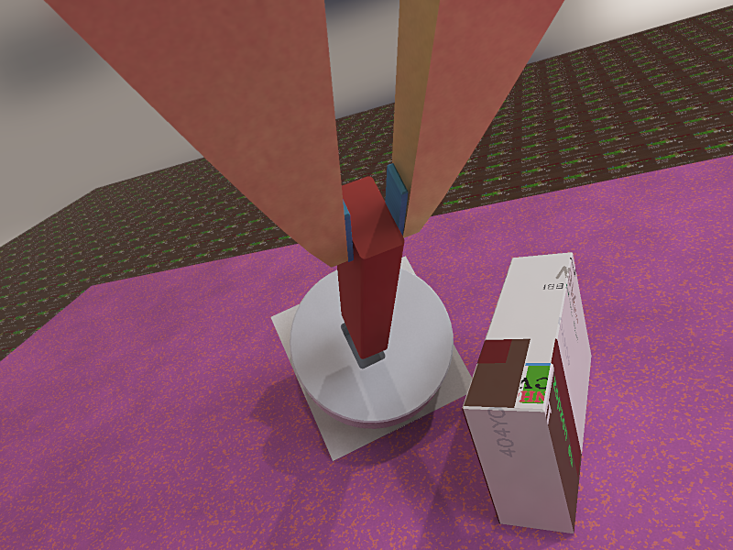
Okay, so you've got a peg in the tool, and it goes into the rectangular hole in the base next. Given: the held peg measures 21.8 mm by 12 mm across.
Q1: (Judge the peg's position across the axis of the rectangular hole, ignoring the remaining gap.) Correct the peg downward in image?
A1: No

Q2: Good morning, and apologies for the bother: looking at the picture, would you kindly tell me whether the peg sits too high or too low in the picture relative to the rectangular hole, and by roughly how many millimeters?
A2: Too low, by 0.9 mm

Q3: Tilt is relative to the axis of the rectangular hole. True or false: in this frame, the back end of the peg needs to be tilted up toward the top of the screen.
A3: False

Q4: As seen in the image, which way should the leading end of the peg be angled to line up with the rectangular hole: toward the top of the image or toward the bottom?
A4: top

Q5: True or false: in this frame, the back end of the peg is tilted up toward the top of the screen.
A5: True

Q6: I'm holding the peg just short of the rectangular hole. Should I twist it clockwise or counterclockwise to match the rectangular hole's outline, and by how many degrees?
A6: Counterclockwise, 2 degrees.

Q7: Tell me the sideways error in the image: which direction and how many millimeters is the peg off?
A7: Right, 1.0 mm

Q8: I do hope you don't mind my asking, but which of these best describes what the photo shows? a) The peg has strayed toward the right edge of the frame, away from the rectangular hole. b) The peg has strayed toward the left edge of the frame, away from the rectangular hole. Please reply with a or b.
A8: a
